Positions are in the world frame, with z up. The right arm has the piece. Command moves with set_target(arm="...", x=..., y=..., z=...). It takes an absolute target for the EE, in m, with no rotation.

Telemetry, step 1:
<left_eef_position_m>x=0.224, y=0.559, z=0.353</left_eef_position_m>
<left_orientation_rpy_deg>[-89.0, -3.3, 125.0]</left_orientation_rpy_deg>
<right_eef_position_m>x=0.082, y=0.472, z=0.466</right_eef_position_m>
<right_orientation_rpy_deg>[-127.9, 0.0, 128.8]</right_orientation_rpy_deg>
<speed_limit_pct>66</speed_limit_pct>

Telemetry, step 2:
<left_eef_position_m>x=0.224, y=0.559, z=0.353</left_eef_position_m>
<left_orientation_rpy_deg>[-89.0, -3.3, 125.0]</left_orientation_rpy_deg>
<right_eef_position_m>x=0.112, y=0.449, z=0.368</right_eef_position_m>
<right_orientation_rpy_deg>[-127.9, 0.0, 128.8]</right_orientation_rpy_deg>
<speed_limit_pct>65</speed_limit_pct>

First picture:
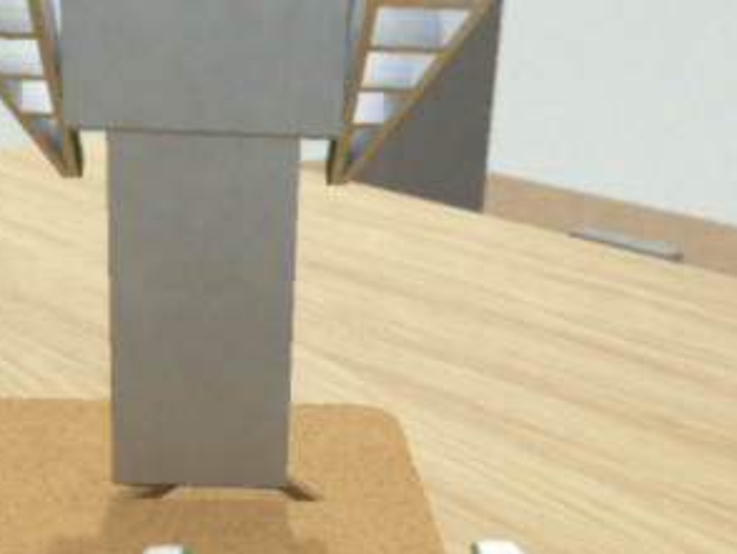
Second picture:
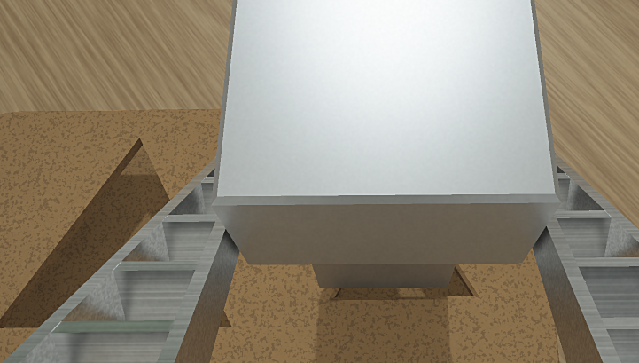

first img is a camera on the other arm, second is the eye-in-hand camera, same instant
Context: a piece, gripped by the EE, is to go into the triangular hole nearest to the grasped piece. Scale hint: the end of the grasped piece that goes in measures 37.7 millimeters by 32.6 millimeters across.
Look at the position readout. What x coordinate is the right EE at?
0.112

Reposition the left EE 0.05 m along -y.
set_target(arm="left", x=0.224, y=0.509, z=0.353)

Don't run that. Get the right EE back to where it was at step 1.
set_target(arm="right", x=0.082, y=0.472, z=0.466)
